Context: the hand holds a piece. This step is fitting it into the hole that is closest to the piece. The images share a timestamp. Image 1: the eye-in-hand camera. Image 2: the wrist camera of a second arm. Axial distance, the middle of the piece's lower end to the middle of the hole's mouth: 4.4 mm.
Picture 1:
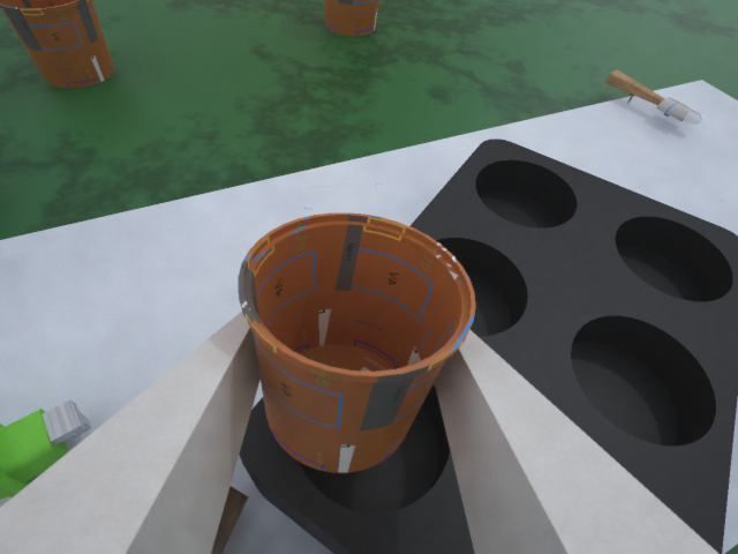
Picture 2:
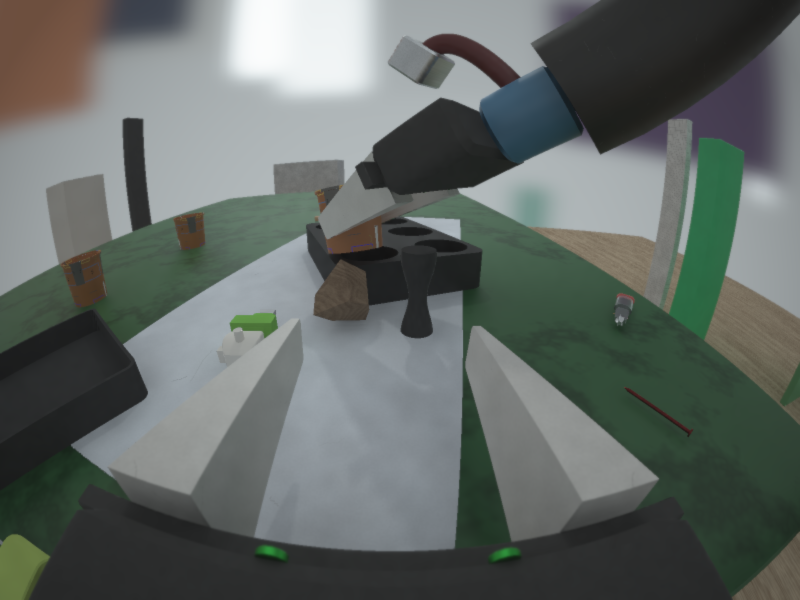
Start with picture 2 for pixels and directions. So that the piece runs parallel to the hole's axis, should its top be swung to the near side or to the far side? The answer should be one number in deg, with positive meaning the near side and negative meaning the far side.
10
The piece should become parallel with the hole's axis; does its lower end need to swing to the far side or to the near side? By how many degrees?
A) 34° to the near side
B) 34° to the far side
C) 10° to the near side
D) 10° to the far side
D
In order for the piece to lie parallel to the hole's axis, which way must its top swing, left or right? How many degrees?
Right, 6°
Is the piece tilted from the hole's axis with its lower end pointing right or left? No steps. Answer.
Right
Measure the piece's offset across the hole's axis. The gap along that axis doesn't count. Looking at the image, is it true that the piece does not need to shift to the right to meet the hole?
No
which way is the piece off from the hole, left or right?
left
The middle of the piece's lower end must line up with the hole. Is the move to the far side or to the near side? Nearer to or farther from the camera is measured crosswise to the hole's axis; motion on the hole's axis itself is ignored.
Far side
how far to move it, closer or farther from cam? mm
farther, 4 mm
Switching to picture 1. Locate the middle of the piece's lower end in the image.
(340, 400)
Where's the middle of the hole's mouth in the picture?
(373, 424)
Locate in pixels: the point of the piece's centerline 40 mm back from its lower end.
(355, 305)
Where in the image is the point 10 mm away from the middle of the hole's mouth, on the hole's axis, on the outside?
(376, 412)
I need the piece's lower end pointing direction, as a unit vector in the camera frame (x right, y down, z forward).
[-0.14, 0.75, 0.65]
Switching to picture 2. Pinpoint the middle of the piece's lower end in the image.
(355, 249)
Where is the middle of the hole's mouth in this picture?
(369, 252)
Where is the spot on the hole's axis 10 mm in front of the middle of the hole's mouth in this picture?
(368, 240)
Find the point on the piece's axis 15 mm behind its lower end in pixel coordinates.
(353, 230)
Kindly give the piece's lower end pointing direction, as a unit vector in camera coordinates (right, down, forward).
[0.11, 0.96, 0.24]
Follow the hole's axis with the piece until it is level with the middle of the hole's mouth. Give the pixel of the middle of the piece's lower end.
(355, 254)
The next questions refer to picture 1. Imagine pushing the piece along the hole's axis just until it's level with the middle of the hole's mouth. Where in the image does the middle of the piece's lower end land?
(339, 406)
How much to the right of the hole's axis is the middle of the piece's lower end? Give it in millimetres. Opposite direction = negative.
-11
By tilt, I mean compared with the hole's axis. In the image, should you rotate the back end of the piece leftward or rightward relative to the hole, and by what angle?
Leftward, 3°
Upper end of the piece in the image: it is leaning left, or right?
right
